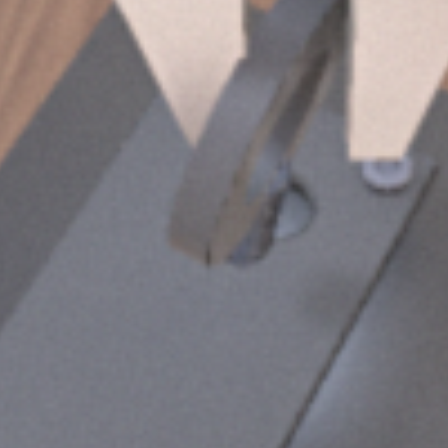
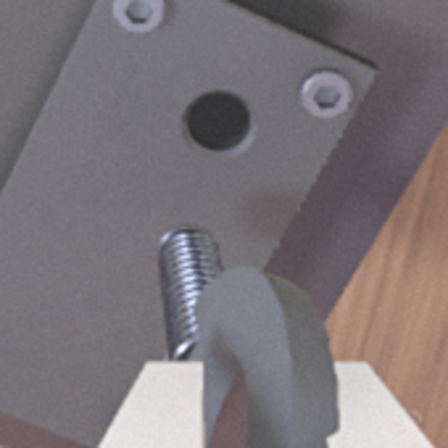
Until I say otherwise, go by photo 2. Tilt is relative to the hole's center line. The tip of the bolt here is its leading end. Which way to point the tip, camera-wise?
Away from the camera.
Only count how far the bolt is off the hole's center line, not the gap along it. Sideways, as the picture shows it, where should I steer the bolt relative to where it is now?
Further right
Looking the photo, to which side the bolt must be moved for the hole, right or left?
Right
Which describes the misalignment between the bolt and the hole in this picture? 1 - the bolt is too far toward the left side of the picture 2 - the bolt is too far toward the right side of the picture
1
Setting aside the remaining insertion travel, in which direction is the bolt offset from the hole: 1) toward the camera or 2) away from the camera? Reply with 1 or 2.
2
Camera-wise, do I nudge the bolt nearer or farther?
nearer
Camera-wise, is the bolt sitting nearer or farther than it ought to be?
farther
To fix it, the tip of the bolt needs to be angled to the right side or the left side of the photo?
It needs to be angled to the right side.
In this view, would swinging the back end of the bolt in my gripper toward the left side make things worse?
No
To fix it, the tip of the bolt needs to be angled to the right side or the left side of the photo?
It needs to be angled to the right side.
